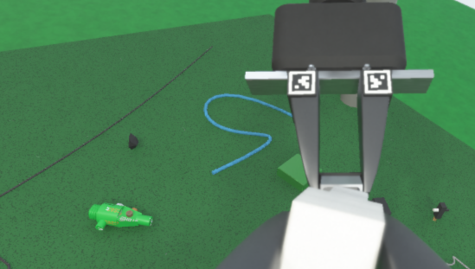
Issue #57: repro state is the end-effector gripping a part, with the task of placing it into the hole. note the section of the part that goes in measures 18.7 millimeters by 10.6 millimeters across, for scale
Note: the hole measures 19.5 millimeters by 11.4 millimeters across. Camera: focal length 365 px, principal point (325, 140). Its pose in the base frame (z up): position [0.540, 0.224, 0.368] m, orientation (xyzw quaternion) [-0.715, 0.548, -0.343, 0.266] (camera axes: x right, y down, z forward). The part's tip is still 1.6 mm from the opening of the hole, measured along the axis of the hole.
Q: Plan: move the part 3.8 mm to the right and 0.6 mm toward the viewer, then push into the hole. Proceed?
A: No. That move goes the wrong way. Swing the part's rear end 5.6° to the right and 7.1° away from the viewer, pivoting on its tip. Twist it 12.2° anticlockwise, as seen from its rear end. Shift the part 3.8 mm to the left and 0.6 mm toward the viewer. Then push it straight in.
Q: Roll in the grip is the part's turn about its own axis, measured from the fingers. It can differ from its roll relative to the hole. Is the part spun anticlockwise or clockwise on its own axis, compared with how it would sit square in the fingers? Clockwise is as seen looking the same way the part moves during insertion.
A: clockwise
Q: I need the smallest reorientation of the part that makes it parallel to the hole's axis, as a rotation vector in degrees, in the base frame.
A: [4, -4, 7]
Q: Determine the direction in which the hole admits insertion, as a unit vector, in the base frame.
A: [0.86, 0.02, -0.51]
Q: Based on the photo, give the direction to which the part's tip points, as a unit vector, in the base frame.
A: [0.81, -0.11, -0.57]
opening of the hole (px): (341, 197)
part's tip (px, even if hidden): (348, 198)
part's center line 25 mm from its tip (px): (345, 208)
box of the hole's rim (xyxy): [323, 186, 360, 207]
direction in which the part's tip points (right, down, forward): [0.13, -0.03, 0.99]
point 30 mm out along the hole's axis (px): (343, 216)
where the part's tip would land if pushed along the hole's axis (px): (348, 197)
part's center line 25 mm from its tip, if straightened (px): (351, 214)
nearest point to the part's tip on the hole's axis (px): (341, 198)
